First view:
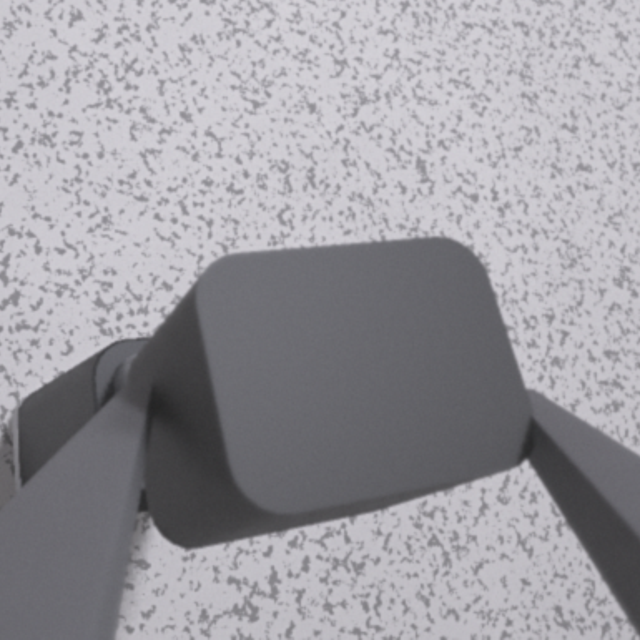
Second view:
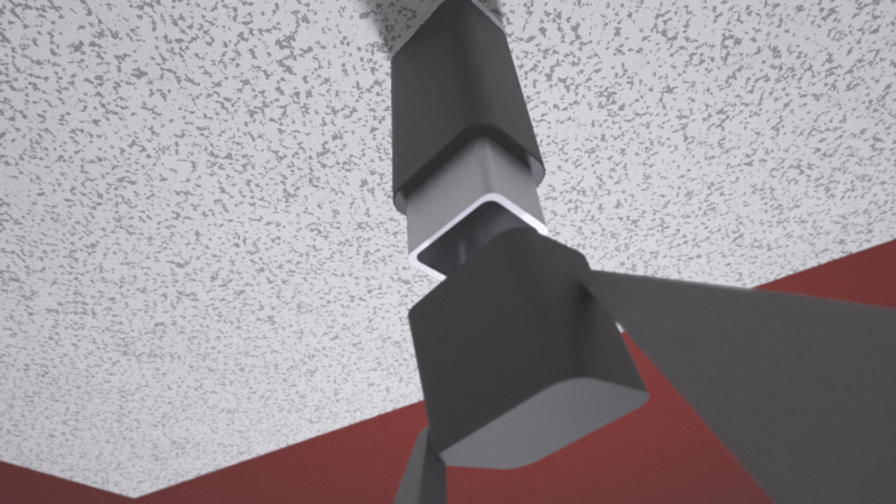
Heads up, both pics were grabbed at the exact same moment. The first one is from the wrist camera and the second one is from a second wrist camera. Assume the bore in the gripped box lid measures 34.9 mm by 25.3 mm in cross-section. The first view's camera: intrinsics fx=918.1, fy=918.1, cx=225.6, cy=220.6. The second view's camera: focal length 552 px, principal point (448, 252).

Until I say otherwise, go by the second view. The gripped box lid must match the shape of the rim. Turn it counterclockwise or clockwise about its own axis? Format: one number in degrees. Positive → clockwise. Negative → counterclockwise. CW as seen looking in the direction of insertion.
3
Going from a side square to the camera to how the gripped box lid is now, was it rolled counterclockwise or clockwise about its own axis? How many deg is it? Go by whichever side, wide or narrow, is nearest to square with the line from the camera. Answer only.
counterclockwise, 35°
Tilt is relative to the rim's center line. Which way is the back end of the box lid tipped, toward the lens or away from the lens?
Away from the lens
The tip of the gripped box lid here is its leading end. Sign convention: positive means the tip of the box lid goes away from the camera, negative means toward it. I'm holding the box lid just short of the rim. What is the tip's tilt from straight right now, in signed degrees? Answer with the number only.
-4
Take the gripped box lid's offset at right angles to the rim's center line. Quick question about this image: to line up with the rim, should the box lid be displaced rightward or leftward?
It should be displaced leftward.
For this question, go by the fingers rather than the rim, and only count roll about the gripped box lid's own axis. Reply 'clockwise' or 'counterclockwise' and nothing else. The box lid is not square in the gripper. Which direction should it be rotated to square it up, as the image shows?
clockwise
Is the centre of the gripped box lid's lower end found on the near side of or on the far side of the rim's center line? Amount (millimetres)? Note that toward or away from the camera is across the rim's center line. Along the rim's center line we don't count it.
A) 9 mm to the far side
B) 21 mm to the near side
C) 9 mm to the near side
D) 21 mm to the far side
C
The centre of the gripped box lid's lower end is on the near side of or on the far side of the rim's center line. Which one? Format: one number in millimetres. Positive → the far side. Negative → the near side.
-9
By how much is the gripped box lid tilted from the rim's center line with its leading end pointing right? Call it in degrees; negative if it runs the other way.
-7
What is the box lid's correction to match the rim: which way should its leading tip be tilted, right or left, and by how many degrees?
Right, 7 degrees
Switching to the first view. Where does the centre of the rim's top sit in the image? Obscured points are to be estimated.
(250, 403)
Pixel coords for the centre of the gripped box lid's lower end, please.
(266, 427)
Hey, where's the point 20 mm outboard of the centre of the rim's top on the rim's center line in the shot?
(304, 389)
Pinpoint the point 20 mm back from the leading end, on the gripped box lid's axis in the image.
(322, 392)
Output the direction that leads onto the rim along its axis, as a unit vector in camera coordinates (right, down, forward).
[-0.38, 0.28, 0.88]
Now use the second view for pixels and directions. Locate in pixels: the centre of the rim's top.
(476, 246)
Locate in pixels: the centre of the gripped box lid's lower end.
(495, 288)
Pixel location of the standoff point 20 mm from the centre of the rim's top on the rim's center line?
(485, 306)
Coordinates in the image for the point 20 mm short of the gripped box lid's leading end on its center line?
(520, 366)
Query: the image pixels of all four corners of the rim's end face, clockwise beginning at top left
(402, 259), (492, 188), (553, 231), (464, 292)
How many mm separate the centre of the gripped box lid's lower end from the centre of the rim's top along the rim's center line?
22 mm
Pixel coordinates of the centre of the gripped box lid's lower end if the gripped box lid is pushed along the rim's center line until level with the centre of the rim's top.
(484, 221)
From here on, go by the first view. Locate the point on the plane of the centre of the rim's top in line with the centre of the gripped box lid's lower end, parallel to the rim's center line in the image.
(211, 438)
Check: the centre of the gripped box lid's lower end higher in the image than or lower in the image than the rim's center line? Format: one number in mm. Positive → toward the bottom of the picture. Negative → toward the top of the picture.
4
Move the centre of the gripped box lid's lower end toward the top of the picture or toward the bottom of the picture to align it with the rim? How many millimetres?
up, 4 mm
